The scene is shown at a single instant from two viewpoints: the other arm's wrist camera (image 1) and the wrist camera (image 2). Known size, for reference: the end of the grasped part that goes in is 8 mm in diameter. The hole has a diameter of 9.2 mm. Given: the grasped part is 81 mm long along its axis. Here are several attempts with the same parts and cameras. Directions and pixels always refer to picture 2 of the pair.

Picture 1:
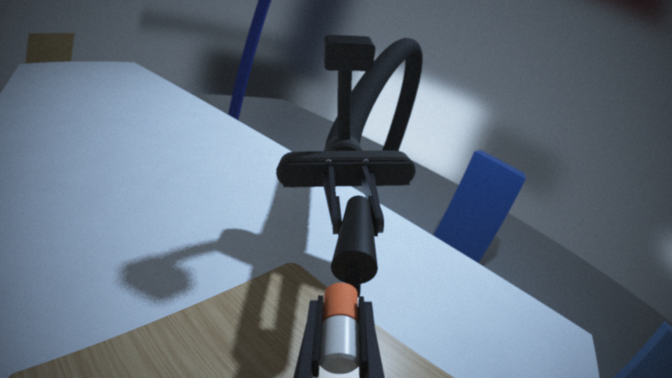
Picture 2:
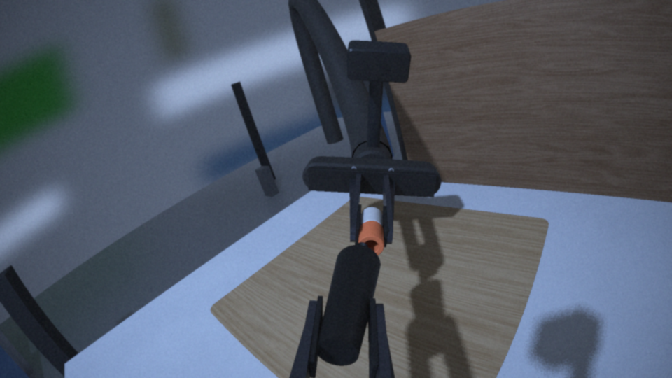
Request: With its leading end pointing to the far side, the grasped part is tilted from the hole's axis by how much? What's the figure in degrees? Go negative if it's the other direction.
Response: +3
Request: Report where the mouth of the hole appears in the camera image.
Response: (371, 246)
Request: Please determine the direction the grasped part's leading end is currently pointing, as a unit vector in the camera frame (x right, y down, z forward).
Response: [0.19, -0.35, 0.92]
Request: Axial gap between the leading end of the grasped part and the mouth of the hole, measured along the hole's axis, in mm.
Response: 0.5 mm

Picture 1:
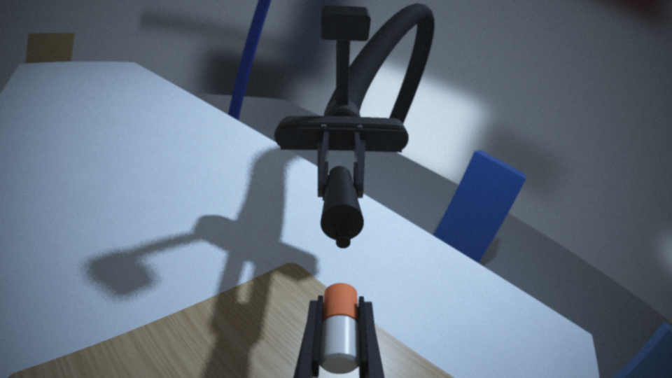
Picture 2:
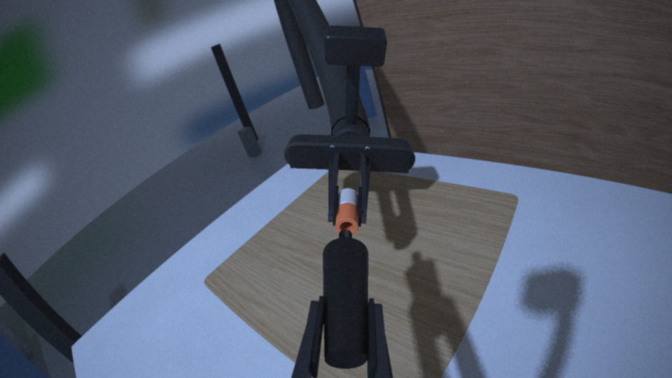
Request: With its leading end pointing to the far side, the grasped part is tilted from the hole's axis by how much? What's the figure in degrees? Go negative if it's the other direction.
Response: +2
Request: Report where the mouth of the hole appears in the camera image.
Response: (346, 227)
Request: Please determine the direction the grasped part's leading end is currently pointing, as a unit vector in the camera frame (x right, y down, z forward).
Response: [0.03, -0.50, 0.86]
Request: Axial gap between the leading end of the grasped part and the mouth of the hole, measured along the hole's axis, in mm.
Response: 23.2 mm

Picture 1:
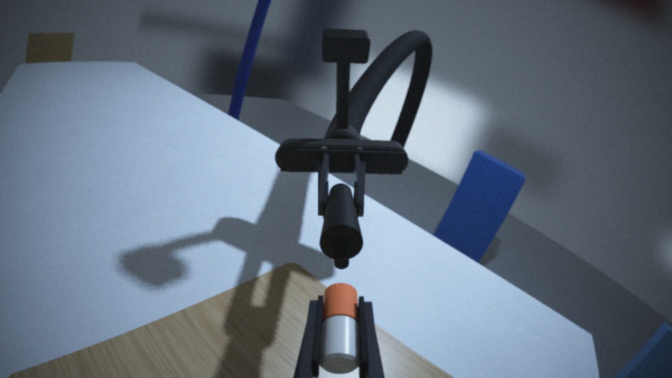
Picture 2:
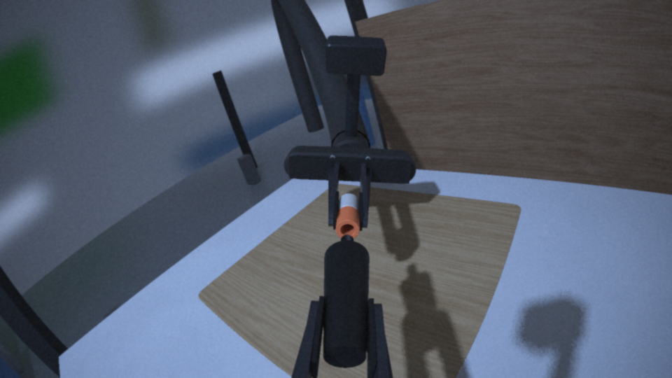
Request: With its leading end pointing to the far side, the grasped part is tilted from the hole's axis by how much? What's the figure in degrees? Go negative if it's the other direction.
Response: 0
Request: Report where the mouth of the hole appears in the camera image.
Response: (347, 230)
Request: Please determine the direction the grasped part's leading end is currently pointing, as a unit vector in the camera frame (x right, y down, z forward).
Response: [0.05, -0.44, 0.90]
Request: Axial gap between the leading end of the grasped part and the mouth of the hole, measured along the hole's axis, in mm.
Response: 17.1 mm

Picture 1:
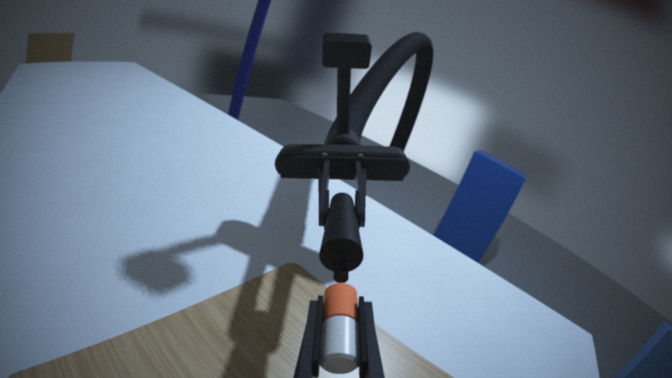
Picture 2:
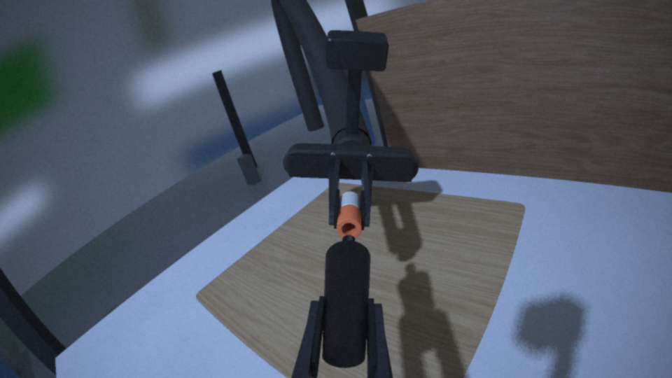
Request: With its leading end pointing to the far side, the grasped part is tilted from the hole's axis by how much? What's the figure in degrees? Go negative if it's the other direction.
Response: 0
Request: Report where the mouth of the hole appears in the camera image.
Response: (349, 229)
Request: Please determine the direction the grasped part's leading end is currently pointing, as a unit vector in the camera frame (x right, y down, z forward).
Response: [0.06, -0.44, 0.90]
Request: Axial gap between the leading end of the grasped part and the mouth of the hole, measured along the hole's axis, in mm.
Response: 11.2 mm
